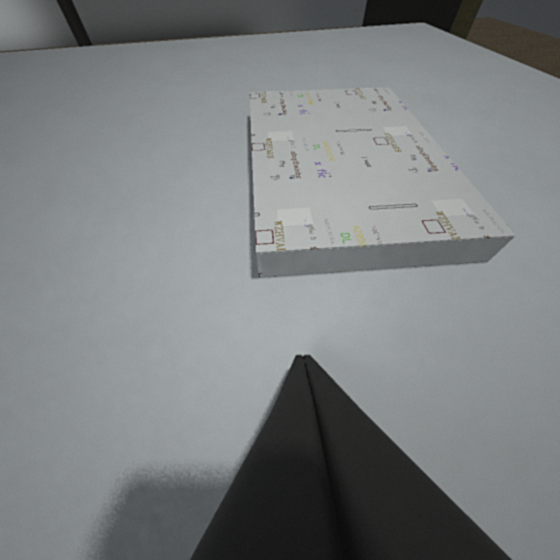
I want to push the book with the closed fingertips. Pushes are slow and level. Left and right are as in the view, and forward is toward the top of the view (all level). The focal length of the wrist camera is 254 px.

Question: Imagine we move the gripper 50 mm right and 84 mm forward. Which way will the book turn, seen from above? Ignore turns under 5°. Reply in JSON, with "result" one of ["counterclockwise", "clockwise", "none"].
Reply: {"result": "counterclockwise"}

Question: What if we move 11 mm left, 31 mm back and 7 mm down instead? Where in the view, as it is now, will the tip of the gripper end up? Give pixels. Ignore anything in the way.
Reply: [275, 452]

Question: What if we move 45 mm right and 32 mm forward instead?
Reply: [389, 298]

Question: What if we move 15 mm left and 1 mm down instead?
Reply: [268, 363]
